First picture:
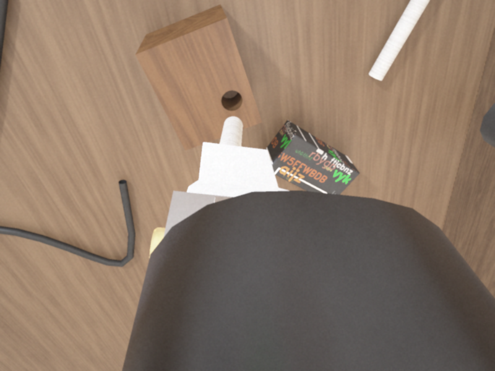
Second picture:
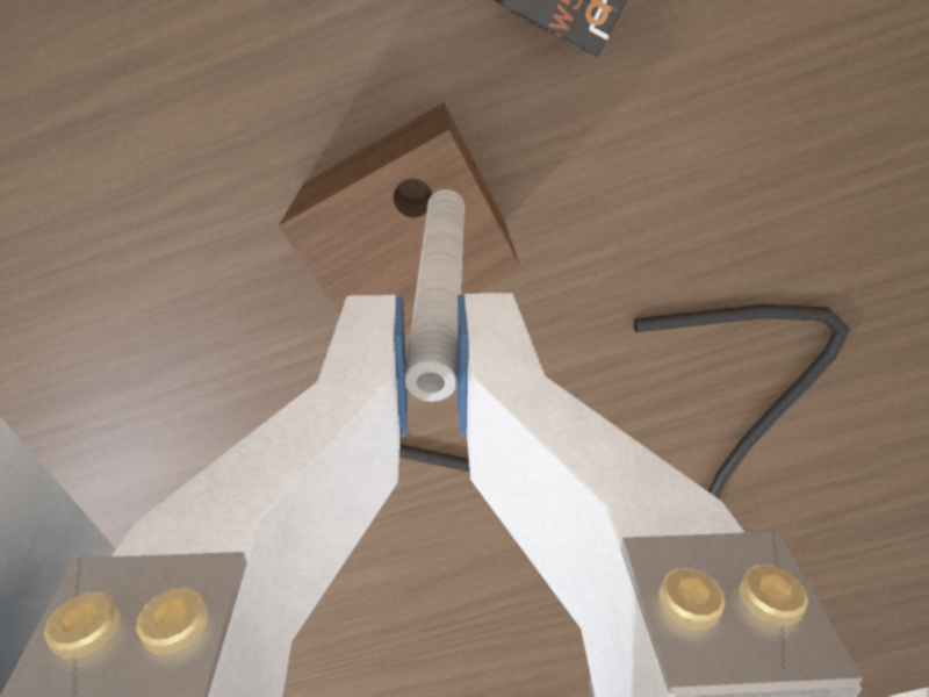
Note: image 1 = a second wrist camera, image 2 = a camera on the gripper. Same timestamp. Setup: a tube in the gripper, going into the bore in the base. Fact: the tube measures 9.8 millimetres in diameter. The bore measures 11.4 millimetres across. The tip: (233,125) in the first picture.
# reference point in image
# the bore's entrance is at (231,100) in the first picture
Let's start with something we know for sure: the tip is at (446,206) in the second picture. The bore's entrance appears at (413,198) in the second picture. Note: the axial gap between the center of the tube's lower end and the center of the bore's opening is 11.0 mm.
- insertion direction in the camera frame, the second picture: [-0.06, -0.51, 0.86]
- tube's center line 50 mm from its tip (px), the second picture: (436,314)
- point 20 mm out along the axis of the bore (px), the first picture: (235,115)
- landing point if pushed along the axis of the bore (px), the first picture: (231,117)
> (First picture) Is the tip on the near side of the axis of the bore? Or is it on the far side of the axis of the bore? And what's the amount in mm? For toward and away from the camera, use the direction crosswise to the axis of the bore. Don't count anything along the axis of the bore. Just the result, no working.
far side, 8.9 mm
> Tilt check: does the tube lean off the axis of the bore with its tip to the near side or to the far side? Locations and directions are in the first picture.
far side
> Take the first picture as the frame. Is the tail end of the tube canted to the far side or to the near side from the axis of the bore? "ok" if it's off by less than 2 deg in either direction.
near side
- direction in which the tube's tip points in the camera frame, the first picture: [0.01, -0.50, 0.87]
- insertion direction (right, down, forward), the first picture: [-0.13, -0.58, 0.81]
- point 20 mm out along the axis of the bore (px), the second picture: (412,221)
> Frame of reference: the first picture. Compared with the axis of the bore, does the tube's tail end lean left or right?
left
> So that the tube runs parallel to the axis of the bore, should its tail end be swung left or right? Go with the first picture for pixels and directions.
right
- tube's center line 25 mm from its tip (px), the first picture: (230,144)
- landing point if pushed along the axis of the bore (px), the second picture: (445,194)
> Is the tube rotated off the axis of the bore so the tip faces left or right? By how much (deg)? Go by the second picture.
right, 4 deg
